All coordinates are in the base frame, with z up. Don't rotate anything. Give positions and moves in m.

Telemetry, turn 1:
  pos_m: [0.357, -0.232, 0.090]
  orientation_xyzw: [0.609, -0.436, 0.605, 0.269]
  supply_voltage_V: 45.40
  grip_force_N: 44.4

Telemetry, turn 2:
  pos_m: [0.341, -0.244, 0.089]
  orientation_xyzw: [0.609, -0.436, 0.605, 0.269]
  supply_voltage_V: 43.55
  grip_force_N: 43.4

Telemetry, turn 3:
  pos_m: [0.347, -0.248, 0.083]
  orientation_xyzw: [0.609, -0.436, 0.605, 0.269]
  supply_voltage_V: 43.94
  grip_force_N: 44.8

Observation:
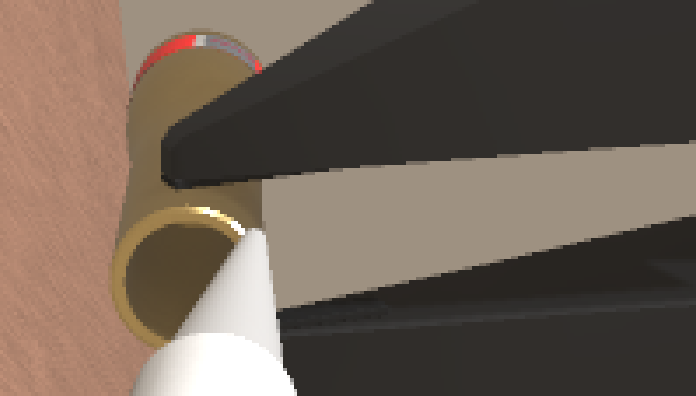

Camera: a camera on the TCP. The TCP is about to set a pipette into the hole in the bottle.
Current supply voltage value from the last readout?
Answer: 43.94 V
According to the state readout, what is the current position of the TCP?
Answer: [0.347, -0.248, 0.083]
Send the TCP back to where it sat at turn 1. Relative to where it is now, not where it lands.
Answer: [0.010, 0.016, 0.007]
